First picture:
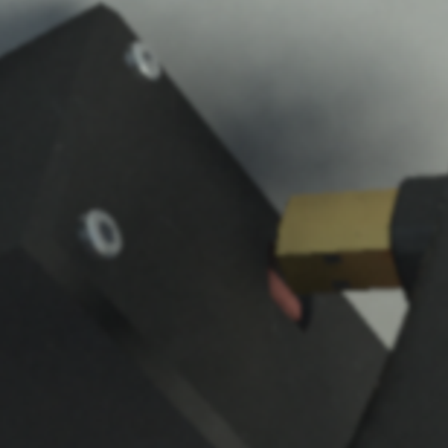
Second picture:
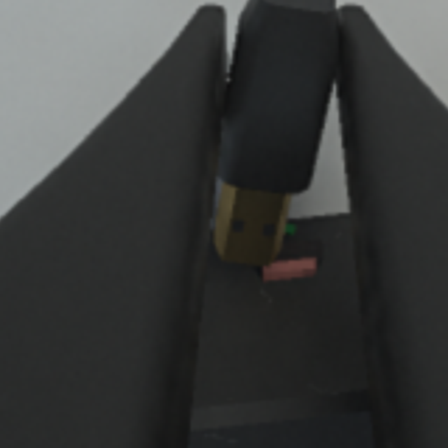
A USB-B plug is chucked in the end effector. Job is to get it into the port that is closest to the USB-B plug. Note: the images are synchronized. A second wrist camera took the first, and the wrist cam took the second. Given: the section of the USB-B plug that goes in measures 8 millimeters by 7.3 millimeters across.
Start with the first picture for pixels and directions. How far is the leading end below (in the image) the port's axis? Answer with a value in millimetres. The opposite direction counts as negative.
-3.6
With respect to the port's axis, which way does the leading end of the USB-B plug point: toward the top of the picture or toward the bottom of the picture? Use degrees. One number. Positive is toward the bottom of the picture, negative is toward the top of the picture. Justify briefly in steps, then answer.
Leading end at [290, 249]
10 mm back along its center line: [386, 243]
If it were straight, that would be at [376, 207]
The difference has a component of 36.8 px toward the bottom of the picture
At about 10.11 px/mm, that's 36.8 / 10.11 = 3.6 mm
Its back end leans asin(3.6 / 10) = 21° that way, so its leading end points toward the top of the picture
Final answer: -21
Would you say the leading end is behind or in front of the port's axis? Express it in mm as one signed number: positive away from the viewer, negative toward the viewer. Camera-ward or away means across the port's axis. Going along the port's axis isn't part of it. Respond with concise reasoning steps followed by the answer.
The first picture: leading end at [290, 249], port at [289, 288]
The second picture: leading end at [246, 243], port at [288, 260]
Let g be the gap along the axis, d the offset away from the first picture's camera, and s the offset downward in the first picture
s ≈ -3.6 mm
In the first picture it looks 1.7 mm out along the axis: 0.93 g + 0.37 d + 0.01 s = 1.7
In the second picture it looks -4.6 mm across the axis (right is positive): 0.64 d + 0.77 s = -4.6
Solving: g = 3.0 mm, d = -2.9 mm
Final answer: -2.9
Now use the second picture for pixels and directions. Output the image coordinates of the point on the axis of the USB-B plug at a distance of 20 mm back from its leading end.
[274, 107]
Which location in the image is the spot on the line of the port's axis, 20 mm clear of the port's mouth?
[266, 105]
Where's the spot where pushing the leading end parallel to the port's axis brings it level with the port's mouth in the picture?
[250, 265]
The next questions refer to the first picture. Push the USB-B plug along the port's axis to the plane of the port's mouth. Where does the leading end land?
[265, 261]
